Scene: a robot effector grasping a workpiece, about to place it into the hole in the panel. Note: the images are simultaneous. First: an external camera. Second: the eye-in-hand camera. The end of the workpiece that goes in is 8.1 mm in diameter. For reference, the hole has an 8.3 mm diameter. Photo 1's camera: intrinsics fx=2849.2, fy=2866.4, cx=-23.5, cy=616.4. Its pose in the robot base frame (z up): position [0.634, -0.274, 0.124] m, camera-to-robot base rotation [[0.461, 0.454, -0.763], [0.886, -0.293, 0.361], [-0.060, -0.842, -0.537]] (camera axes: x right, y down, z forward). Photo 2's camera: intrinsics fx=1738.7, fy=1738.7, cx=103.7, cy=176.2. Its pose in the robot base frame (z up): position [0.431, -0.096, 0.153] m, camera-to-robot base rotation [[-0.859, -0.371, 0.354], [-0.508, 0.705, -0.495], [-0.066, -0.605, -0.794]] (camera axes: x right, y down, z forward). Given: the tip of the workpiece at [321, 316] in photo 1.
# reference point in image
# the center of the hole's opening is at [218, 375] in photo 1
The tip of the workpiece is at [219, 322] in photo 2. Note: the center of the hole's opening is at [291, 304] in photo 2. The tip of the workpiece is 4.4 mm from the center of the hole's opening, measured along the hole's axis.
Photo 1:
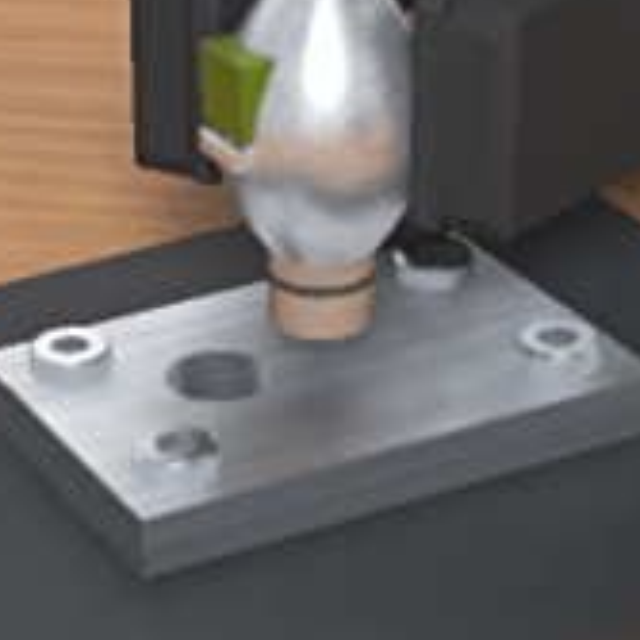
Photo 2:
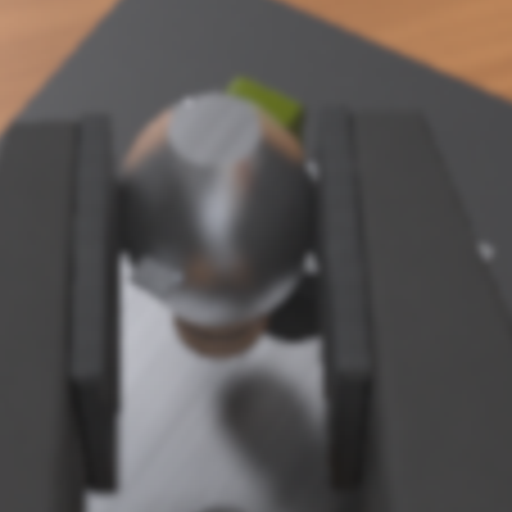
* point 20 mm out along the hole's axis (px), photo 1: [214, 131]
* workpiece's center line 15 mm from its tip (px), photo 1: [323, 131]
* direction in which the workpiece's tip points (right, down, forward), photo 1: [0.06, 0.84, 0.54]
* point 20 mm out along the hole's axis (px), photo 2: [296, 168]
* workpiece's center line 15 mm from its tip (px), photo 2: [216, 220]
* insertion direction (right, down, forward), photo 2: [0.07, 0.60, 0.79]
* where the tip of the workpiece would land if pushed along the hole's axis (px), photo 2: [220, 349]
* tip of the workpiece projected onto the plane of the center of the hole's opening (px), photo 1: [321, 368]
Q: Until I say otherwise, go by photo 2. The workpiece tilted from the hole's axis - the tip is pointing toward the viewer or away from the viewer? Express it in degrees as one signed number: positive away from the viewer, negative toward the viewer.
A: 0
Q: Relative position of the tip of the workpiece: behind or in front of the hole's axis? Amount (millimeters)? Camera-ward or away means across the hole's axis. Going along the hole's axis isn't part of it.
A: 4.8 mm in front
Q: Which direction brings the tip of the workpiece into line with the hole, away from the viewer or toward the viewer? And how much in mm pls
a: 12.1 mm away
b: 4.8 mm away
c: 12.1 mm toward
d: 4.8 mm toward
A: b
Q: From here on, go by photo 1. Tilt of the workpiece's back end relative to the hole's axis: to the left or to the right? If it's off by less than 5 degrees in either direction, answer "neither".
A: neither
